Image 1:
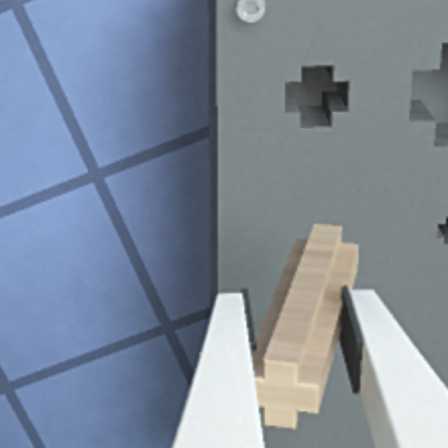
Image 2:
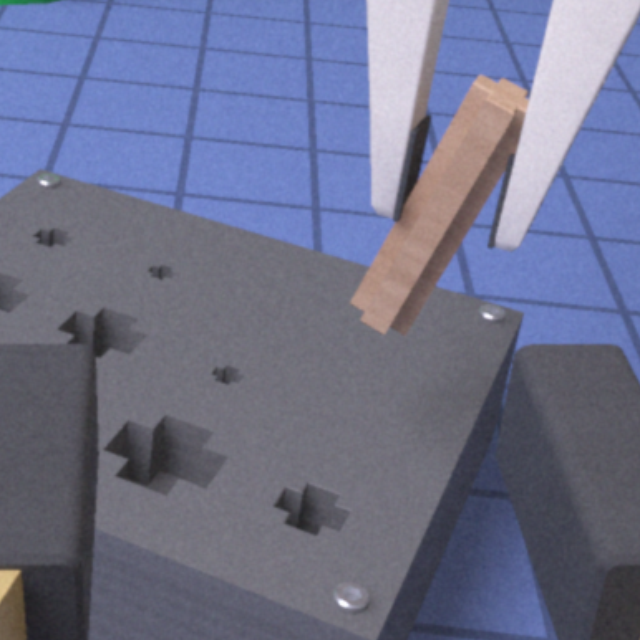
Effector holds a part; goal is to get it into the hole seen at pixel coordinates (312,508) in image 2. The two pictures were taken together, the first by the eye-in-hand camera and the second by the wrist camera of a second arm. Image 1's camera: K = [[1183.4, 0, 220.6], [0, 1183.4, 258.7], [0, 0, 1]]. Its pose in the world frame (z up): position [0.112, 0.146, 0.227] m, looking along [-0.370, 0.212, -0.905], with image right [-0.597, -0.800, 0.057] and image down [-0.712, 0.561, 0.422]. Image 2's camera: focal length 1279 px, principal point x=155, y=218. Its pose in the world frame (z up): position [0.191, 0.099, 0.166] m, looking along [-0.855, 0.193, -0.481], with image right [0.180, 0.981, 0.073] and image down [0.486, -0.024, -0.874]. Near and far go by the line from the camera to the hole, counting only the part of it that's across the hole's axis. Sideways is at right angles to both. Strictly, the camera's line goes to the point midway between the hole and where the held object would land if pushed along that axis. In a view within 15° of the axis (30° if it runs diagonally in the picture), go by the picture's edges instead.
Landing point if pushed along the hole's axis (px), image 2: x=354, y=453
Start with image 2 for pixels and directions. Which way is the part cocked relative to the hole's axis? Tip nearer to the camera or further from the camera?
Further
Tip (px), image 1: x=327, y=252
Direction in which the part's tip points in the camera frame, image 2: [-0.33, 0.77, 0.54]
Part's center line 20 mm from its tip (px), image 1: x=306, y=313
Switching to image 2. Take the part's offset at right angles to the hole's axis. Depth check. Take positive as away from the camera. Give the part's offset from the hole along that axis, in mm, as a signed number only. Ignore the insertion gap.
+15.9
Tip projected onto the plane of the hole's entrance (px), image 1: x=305, y=187
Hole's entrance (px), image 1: x=316, y=97
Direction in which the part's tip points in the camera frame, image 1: [0.22, -0.44, 0.87]
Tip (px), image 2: x=380, y=314
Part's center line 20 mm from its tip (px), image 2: x=438, y=215
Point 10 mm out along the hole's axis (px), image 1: x=324, y=115
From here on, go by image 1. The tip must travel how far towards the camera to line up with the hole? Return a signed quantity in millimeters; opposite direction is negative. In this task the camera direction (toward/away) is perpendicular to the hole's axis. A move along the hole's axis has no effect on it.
15.0
